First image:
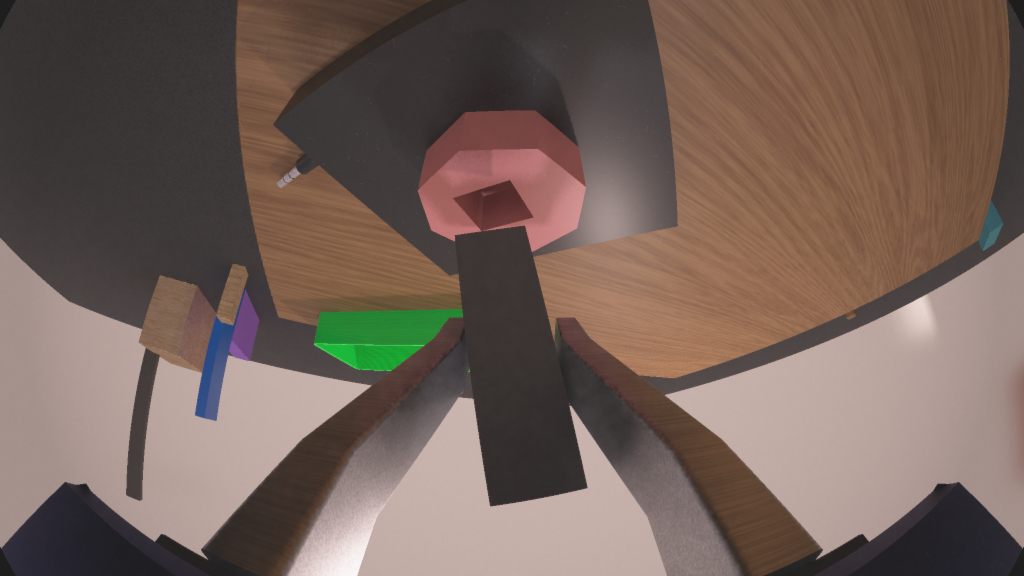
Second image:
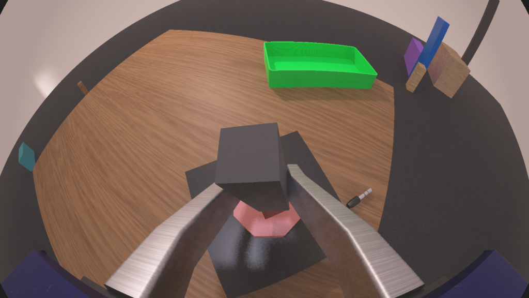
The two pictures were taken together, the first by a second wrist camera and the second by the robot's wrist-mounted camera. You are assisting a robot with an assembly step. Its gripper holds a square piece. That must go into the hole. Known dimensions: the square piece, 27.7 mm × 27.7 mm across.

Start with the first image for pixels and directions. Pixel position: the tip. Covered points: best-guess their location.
(491, 251)
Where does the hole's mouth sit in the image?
(494, 207)
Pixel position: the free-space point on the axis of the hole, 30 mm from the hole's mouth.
(492, 263)
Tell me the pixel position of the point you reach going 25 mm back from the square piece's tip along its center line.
(500, 302)
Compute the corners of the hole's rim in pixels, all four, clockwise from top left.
(452, 198), (510, 179), (533, 217), (481, 231)
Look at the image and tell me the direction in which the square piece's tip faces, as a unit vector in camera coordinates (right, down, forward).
[-0.17, -0.84, 0.52]
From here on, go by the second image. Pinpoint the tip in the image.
(273, 196)
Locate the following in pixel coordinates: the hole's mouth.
(272, 202)
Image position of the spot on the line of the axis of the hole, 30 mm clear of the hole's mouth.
(273, 193)
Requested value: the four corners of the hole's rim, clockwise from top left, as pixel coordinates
(254, 195), (278, 185), (290, 208), (265, 219)
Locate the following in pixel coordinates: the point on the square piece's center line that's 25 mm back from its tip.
(269, 190)
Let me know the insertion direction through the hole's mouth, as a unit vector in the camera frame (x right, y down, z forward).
[0.00, 0.52, 0.85]
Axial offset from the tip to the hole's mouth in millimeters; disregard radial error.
24.6 mm
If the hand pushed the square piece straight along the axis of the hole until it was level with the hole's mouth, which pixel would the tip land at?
(272, 203)
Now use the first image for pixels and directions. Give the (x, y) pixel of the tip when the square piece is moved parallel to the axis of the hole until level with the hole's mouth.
(493, 206)
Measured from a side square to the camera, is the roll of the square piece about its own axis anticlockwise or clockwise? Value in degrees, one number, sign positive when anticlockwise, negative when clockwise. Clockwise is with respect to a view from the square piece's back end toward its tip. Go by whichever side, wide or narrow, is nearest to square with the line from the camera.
-3.0
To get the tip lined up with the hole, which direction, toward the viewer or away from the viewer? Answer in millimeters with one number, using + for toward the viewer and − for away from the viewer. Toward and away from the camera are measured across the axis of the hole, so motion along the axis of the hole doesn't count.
-0.8
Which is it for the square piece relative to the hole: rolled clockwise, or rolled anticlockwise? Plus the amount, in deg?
23.6° clockwise
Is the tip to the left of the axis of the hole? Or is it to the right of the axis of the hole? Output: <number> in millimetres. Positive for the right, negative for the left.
-0.4
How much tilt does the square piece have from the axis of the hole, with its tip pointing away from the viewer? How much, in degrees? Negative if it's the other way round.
+5.9
